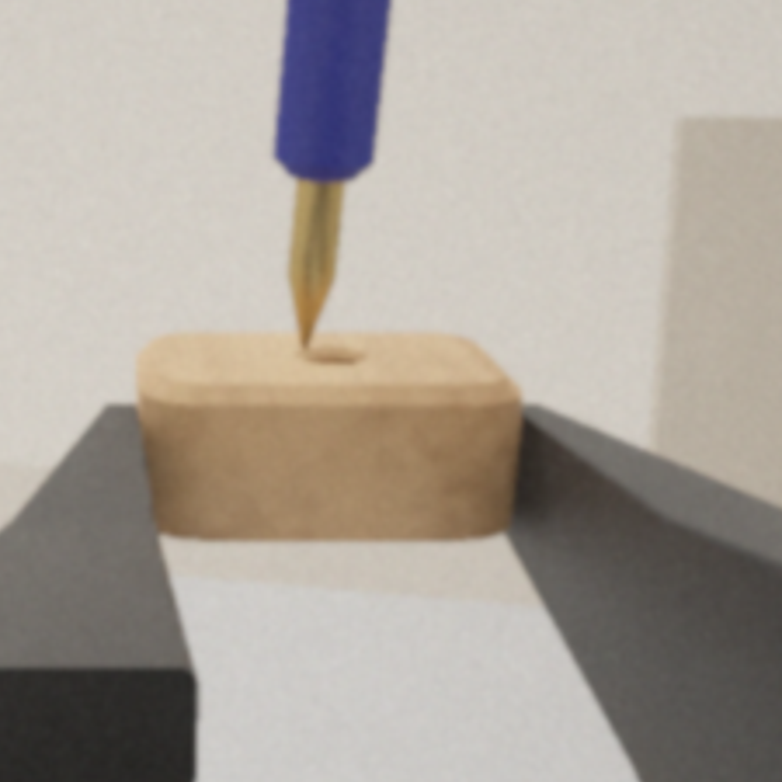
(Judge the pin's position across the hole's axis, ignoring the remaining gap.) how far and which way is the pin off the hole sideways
3 mm left

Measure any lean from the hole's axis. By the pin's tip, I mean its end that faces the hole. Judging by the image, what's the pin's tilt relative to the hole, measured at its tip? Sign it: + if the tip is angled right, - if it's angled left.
-2.8°

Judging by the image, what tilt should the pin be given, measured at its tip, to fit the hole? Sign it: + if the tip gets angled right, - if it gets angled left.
2.8°

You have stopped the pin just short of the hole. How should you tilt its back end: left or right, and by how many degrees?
Left, 2.8°

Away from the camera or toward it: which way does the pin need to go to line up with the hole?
toward
